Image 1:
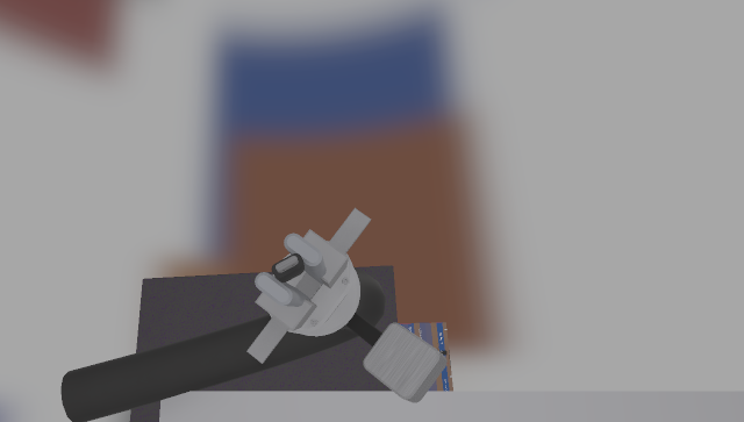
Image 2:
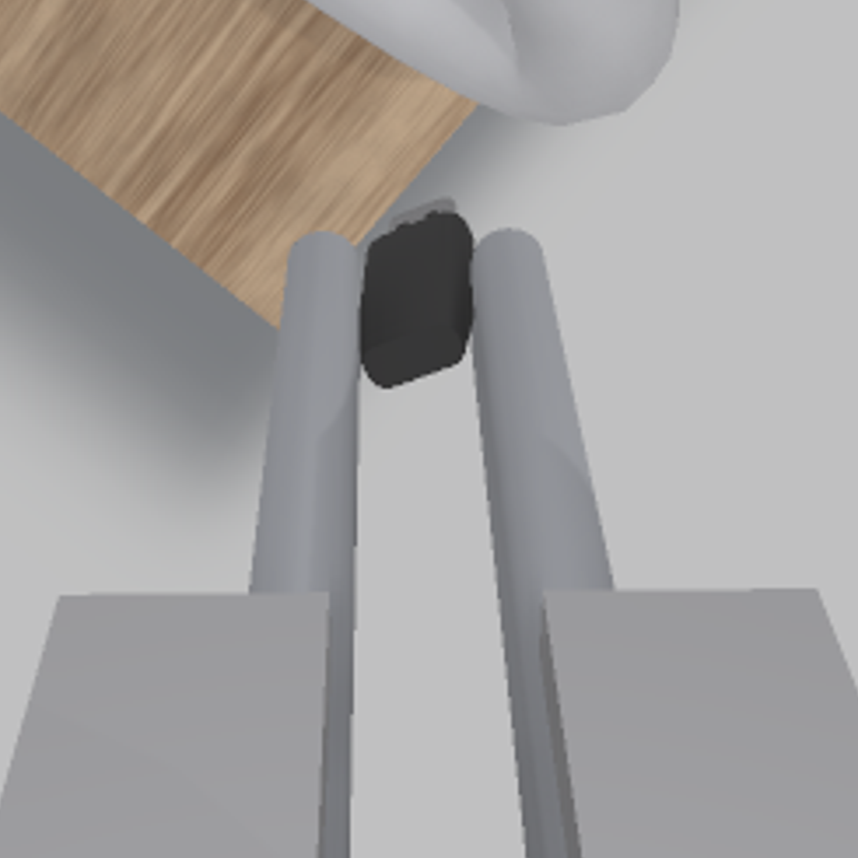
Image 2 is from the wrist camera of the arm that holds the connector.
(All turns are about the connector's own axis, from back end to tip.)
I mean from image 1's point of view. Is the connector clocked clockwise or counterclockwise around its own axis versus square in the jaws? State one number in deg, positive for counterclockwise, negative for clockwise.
-25
